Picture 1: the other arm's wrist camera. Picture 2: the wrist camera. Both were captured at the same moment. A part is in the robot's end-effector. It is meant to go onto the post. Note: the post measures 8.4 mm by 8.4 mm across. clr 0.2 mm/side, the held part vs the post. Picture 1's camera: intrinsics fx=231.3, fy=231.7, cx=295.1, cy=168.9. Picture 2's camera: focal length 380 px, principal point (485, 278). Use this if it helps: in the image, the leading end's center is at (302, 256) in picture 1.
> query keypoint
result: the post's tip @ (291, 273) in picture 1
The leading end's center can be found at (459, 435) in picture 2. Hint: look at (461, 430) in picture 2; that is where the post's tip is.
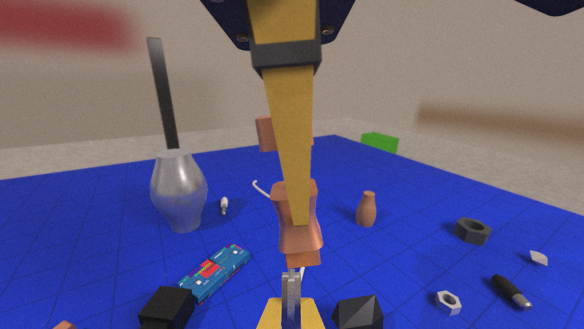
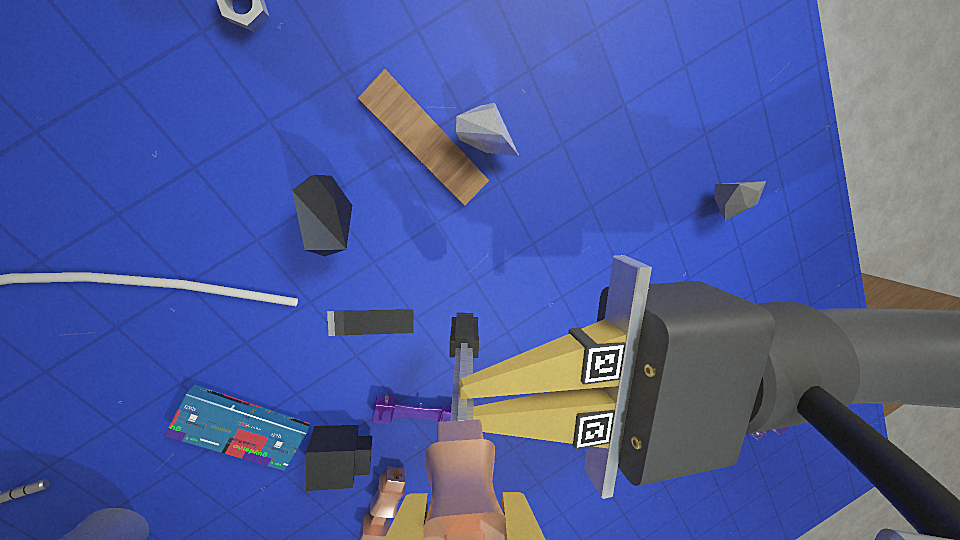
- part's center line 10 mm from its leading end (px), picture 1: (300, 236)
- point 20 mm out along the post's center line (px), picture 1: (291, 231)
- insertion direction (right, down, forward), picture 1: [-0.01, 0.98, 0.21]
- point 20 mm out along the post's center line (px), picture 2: (460, 476)
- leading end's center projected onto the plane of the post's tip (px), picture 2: (459, 419)
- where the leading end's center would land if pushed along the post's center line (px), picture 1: (302, 272)
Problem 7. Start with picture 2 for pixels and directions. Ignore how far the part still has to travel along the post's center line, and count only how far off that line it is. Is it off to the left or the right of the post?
left
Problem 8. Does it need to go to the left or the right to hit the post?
right
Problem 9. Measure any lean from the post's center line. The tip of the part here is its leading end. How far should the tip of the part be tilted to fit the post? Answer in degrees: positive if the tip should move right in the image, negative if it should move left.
+4.4°
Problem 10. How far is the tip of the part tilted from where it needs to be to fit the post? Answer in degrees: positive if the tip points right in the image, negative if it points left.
-4.4°
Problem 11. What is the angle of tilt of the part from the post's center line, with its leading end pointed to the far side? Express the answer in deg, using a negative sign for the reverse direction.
-8.1
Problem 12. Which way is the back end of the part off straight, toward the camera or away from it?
Away from the camera, by 8.1°.
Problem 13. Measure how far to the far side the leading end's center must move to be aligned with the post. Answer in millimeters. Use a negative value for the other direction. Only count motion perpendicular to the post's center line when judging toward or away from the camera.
4.9
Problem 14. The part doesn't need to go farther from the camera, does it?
Yes, it does.
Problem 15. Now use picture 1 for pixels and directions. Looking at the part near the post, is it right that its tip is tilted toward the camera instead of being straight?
No
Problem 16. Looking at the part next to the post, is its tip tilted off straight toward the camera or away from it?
Its tip is tilted off away from the camera.
